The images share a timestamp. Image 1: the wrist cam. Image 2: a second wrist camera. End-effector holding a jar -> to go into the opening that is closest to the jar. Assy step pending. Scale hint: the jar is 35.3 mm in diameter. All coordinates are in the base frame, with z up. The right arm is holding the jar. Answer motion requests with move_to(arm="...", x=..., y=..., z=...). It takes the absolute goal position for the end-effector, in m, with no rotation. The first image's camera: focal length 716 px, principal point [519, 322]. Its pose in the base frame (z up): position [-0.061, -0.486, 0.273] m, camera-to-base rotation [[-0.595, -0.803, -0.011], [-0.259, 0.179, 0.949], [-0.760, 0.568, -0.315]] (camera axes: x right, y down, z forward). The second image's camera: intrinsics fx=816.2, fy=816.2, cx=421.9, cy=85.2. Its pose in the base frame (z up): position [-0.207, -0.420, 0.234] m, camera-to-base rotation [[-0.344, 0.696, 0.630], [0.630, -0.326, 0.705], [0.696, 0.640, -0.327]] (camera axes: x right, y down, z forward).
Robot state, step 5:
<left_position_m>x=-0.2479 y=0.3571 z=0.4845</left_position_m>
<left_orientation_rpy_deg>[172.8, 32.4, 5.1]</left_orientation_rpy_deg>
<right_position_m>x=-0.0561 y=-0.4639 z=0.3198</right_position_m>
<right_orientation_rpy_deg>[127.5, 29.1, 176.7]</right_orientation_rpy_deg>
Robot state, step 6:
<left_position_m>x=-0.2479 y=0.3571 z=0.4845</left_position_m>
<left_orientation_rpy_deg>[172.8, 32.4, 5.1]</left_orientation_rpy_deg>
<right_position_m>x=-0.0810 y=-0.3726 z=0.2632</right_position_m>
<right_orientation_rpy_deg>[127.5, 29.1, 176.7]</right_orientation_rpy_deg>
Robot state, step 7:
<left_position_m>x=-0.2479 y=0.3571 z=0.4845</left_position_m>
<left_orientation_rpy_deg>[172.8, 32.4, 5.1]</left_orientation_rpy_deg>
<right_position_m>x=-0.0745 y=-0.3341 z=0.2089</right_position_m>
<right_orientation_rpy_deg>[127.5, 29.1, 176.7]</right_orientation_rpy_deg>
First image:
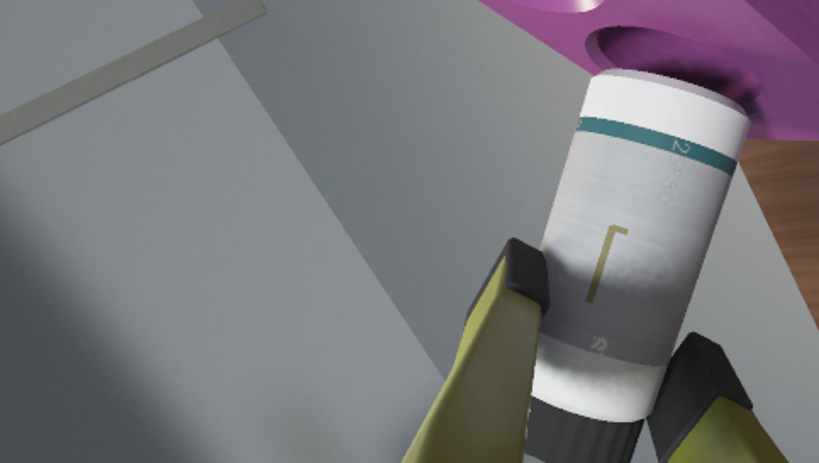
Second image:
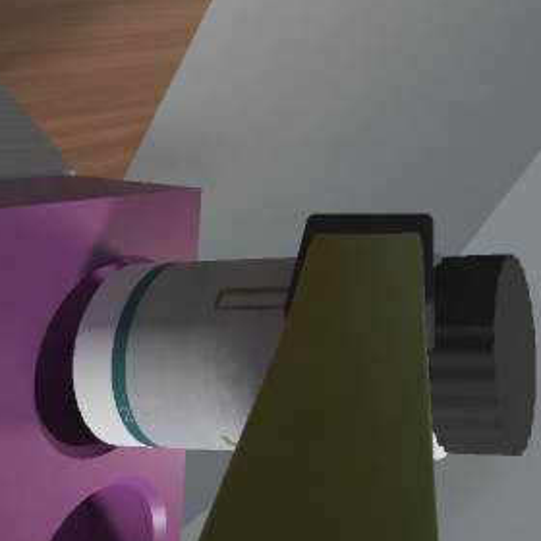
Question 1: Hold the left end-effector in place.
move_to(arm="left", x=-0.2479, y=0.3571, z=0.4845)

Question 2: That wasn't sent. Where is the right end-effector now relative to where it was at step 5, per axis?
x=-0.0184 y=0.1298 z=-0.1109

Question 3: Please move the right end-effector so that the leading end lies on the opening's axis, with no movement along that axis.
move_to(arm="right", x=-0.0736, y=-0.3343, z=0.2096)
